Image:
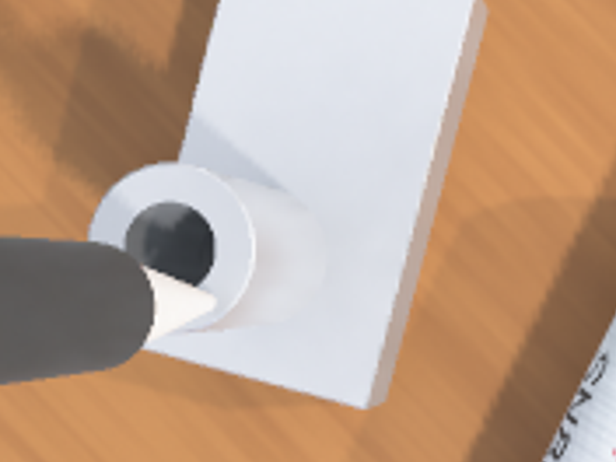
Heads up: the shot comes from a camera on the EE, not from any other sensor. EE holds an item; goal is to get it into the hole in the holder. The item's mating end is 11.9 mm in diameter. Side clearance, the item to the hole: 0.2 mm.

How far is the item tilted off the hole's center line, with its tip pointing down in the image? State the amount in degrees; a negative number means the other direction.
0
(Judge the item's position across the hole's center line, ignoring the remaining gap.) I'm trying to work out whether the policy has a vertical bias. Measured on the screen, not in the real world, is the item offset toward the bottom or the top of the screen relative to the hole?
Bottom
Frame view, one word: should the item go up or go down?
up
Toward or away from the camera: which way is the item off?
Toward the camera
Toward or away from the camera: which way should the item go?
Away from the camera
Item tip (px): [206, 302]
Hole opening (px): [169, 248]
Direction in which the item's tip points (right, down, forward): [0.12, -0.03, 0.99]
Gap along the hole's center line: 2.0 mm
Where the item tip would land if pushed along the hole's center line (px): [210, 302]
